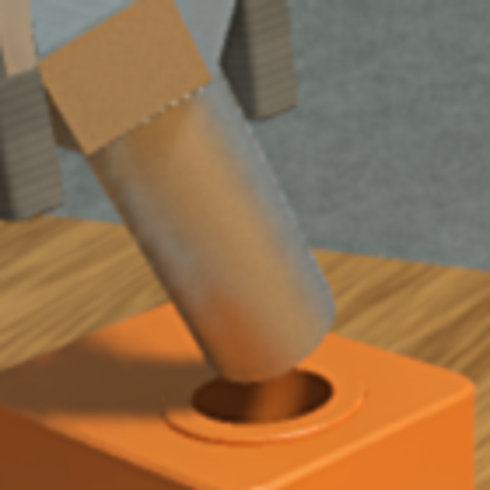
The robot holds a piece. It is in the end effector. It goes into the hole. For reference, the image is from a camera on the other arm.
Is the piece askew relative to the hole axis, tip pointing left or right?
right

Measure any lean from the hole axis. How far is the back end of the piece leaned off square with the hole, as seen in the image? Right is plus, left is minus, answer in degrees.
-19°

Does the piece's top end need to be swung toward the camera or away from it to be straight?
The top end needs to be swung away from the camera.
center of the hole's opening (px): (262, 395)
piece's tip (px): (269, 327)
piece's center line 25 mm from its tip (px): (204, 209)
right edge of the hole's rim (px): (334, 388)
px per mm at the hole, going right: 6.1
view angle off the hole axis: 67°
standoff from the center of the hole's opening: 11.6 mm
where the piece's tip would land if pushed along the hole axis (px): (274, 396)
